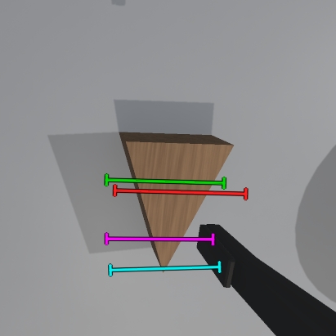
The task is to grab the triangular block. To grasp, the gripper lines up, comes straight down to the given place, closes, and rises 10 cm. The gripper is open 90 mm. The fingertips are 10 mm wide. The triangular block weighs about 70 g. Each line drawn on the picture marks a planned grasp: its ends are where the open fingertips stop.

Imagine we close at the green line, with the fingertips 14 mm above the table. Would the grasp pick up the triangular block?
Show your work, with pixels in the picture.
Open fingertips: (106, 179) and (224, 183)
Way in: clear.
The fingers overlap it by 17 mm from their tips.
Width at the pads: 50 mm
Once gripped, the pads press on it about 20° from head-on.
Weight: about 70 g
Center of mass: (166, 181), 1 mm horizontally from the middle of where it's gripped
The pads can hold that.
Answer: Yes.
